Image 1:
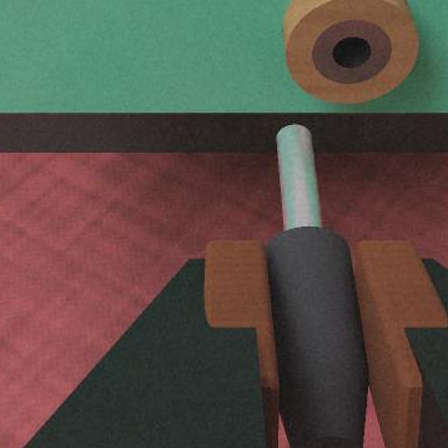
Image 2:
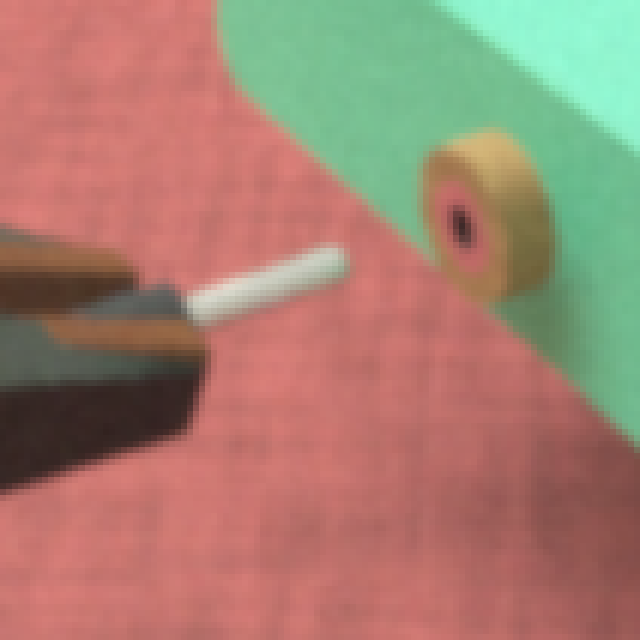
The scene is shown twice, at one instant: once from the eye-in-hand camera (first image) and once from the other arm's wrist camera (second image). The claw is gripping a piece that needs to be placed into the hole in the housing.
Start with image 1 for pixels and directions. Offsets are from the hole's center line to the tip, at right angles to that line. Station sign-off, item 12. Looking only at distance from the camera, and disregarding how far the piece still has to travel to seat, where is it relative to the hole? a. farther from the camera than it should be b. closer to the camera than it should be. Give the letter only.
a

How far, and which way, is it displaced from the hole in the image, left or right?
8 mm left

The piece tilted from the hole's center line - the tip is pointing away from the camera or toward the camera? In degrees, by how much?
0°
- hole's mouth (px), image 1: (351,52)
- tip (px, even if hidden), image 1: (293,134)
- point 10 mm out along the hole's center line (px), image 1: (361,106)
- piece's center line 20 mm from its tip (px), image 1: (308,271)
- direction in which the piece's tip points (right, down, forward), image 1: [-0.01, -0.64, 0.76]
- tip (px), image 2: (342,263)
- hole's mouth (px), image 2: (462,227)
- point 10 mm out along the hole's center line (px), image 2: (372,259)
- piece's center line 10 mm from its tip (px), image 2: (253,296)
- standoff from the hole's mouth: 9 mm
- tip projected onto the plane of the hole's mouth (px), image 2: (422,235)
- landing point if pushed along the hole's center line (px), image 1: (288,85)

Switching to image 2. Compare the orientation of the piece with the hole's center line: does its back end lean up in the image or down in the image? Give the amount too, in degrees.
1° down
